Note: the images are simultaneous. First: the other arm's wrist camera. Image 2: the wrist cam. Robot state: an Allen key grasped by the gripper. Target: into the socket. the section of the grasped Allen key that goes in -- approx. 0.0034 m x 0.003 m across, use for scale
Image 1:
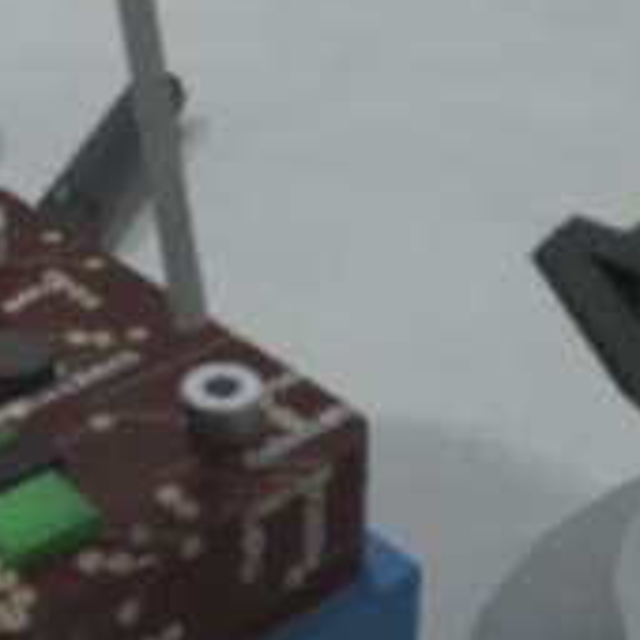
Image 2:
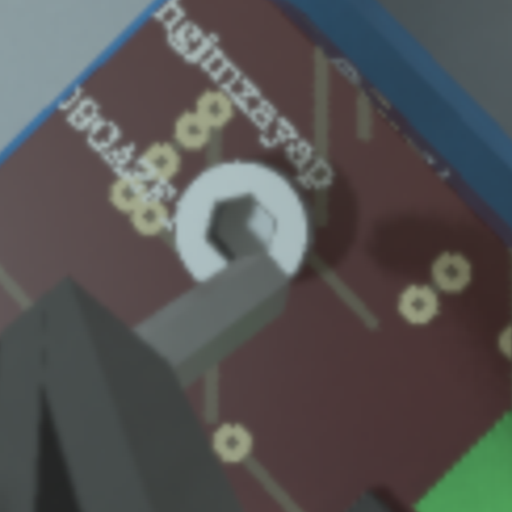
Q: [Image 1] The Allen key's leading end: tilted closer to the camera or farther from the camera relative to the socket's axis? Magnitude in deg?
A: closer, 11 deg

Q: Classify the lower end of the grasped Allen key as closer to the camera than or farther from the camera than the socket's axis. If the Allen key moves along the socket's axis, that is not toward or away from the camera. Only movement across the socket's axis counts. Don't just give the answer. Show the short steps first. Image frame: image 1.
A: Leading end at [191, 324], socket at [221, 386]
Gap along the axis ≈ 7.6 mm
Pushed straight in, it lands at [193, 397]
Its miss has a component of 10.8 px closer to the camera
Scale that way ≈ 6.57 px/mm
Offset = 10.8 / 6.57 = 1.6 mm
Answer: closer

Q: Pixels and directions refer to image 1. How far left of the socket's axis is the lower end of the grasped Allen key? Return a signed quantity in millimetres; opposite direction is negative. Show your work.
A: Leading end at [191, 324], socket at [221, 386]
Gap along the axis ≈ 7.6 mm
Pushed straight in, it lands at [193, 397]
Its miss has a component of 28.3 px left
Scale that way ≈ 11.39 px/mm
Offset = 28.3 / 11.39 = 2.5 mm
Answer: 2.5

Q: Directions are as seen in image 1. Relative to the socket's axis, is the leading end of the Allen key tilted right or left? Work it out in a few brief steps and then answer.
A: Leading end at [191, 324]
20 mm back along its center line: [152, 97]
If it were straight, that would be at [183, 108]
The difference has a component of 31.9 px left
At about 12.52 px/mm, that's 31.9 / 12.52 = 2.5 mm
Its rear end leans asin(2.5 / 20) = 7° that way, so its leading end points right
Answer: right
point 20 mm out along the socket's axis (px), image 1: [216, 183]
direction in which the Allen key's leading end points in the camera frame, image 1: [0.17, 0.95, 0.27]
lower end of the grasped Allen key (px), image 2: [260, 284]
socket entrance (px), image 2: [240, 229]
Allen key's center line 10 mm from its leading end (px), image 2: [201, 327]
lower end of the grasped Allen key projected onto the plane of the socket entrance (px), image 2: [277, 275]

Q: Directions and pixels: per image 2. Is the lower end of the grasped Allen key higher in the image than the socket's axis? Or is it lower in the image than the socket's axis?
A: lower
